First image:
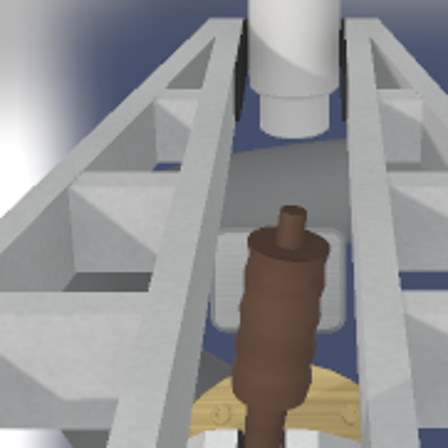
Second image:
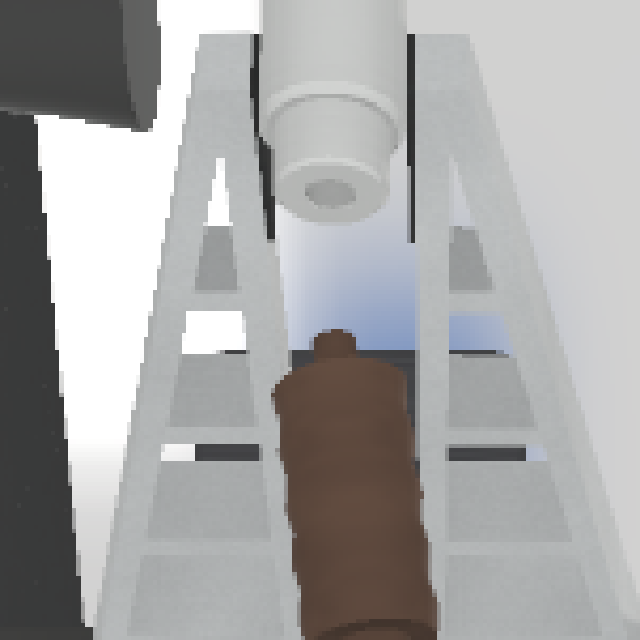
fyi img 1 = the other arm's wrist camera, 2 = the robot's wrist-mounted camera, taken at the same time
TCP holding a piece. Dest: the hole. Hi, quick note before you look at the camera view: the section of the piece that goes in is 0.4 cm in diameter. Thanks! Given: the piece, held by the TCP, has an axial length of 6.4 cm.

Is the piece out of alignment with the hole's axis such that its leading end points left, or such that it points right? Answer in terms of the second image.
left
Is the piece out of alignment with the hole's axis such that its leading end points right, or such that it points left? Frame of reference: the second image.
left
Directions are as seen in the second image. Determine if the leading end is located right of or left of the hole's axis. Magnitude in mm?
right, 0.5 mm
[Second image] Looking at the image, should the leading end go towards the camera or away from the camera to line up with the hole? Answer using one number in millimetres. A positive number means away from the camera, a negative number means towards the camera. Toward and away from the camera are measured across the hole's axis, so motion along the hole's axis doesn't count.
-8.0
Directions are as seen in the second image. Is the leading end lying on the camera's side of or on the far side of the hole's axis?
far side
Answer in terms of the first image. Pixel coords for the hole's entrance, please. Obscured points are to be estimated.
(294, 128)
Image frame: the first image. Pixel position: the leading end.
(293, 210)
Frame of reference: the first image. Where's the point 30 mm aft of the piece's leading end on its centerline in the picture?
(268, 393)
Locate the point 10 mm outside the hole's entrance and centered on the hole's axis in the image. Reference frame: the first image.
(295, 191)
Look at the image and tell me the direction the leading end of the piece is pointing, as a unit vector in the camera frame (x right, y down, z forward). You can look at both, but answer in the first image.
[0.13, -0.96, -0.24]
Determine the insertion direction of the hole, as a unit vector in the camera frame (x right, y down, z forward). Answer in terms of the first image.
[0.00, -0.97, -0.24]
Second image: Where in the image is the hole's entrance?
(330, 194)
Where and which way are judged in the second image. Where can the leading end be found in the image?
(333, 339)
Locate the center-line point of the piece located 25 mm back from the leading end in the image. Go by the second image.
(366, 595)
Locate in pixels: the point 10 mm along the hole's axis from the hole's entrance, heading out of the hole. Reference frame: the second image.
(328, 295)
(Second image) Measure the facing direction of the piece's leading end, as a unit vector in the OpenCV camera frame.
[-0.13, -0.94, 0.30]
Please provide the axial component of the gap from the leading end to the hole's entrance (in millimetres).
9.8 mm
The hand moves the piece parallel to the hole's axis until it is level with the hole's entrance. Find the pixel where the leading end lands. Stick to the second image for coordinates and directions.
(335, 244)
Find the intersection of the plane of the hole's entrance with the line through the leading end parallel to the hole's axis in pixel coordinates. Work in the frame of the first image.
(293, 146)
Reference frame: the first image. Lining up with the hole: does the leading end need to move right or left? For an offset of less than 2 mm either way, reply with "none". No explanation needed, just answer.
none
